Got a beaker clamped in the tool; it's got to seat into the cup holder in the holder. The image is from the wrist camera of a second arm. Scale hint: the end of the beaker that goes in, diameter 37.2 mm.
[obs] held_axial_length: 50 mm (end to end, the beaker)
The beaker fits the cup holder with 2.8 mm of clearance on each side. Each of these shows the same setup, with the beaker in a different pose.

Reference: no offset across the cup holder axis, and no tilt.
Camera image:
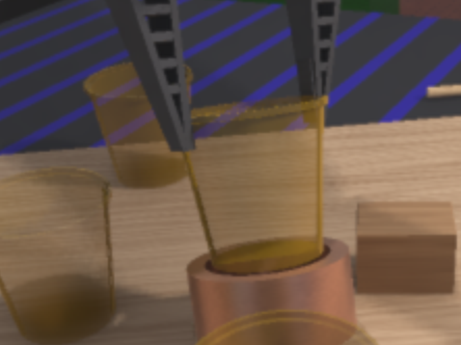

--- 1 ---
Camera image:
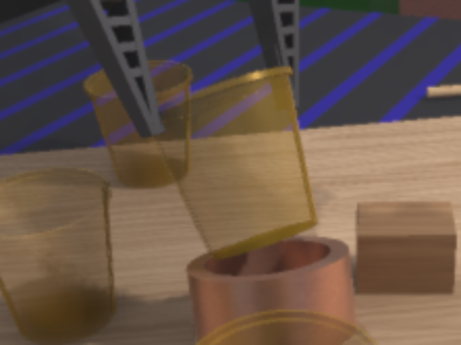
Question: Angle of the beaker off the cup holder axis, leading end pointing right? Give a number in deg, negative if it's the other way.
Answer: 11

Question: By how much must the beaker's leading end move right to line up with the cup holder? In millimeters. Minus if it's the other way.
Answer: 0.3

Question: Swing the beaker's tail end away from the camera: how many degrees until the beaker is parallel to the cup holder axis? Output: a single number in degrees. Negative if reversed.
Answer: -8

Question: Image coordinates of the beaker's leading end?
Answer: (264, 240)

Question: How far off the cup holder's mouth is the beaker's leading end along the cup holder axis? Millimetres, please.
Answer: 6.5 mm

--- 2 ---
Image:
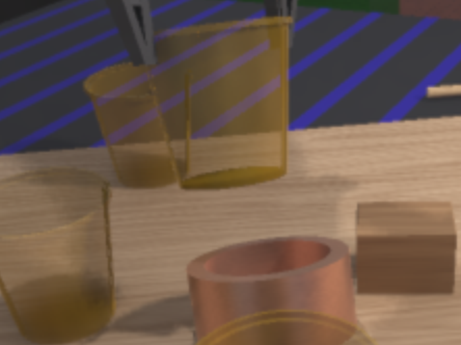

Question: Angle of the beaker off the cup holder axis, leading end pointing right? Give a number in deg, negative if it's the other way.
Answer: 0

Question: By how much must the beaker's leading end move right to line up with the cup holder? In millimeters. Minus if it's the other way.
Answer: 8.0

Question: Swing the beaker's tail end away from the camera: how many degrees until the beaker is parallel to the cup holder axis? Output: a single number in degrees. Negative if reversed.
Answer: 1

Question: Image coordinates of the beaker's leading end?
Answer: (233, 178)

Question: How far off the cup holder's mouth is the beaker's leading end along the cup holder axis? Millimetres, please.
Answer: 26.2 mm

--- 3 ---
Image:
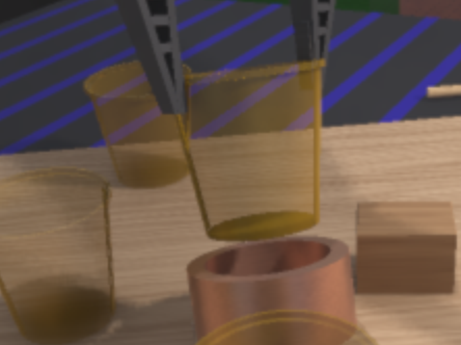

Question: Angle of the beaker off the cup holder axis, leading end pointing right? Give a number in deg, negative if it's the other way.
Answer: 0

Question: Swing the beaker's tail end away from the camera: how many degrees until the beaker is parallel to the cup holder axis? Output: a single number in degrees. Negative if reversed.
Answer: 0

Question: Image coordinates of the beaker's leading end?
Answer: (263, 226)

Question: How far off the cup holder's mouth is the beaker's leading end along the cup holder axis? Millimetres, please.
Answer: 11.8 mm

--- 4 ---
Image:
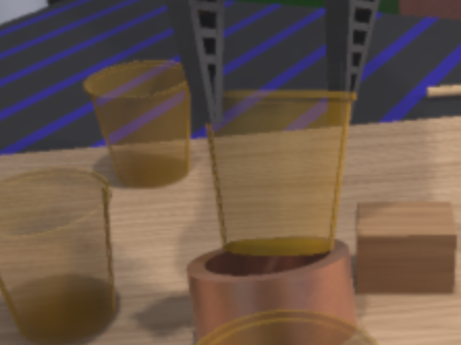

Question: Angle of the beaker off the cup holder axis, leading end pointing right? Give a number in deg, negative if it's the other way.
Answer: -7

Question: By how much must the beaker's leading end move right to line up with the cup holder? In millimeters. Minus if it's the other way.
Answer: -3.8

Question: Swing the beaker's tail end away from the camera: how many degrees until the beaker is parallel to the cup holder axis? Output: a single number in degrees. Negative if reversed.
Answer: -6

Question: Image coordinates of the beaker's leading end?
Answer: (277, 247)

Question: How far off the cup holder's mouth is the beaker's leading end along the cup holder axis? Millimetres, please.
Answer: 3.0 mm

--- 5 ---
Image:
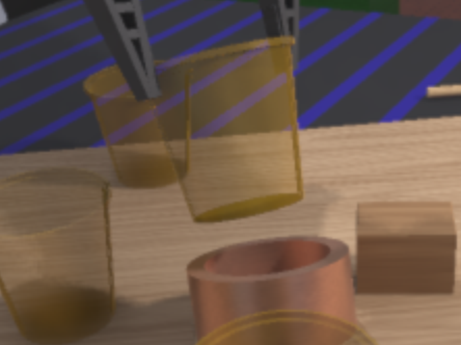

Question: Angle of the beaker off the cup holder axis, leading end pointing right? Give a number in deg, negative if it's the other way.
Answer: 5

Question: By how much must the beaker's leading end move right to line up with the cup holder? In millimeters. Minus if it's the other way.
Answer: 4.1

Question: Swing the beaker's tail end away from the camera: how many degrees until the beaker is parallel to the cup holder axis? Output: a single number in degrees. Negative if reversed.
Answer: -3

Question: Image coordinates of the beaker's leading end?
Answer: (248, 208)

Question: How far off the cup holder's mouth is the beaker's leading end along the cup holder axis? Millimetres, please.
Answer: 17.5 mm

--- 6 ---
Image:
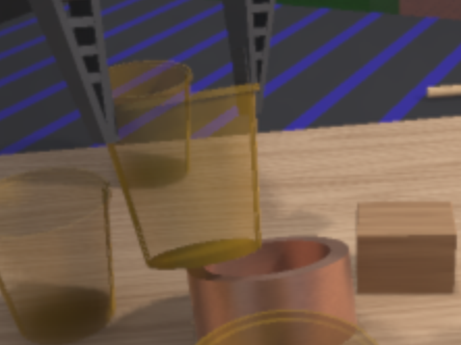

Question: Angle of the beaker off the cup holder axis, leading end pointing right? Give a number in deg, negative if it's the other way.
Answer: 2

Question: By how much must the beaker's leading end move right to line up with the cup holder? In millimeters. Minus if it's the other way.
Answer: 20.4

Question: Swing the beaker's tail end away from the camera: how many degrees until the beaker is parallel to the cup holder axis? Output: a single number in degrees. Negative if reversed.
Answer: -3

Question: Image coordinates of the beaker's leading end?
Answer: (204, 254)

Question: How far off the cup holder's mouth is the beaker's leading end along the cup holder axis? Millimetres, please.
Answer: 6.4 mm

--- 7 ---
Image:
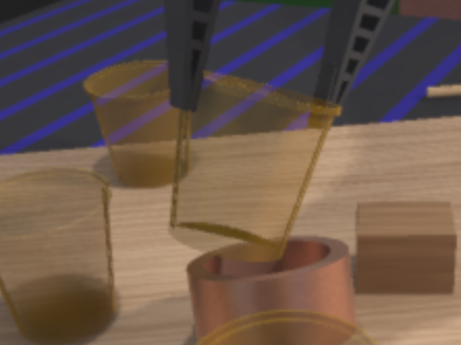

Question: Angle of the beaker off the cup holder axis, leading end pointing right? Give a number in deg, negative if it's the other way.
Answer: -20

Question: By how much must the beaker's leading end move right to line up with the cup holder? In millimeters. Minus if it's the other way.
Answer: 12.9

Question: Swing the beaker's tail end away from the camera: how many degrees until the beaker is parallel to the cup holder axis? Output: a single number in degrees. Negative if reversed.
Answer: 2

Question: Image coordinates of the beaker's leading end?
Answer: (225, 242)

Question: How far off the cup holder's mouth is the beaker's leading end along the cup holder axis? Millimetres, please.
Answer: 8.8 mm
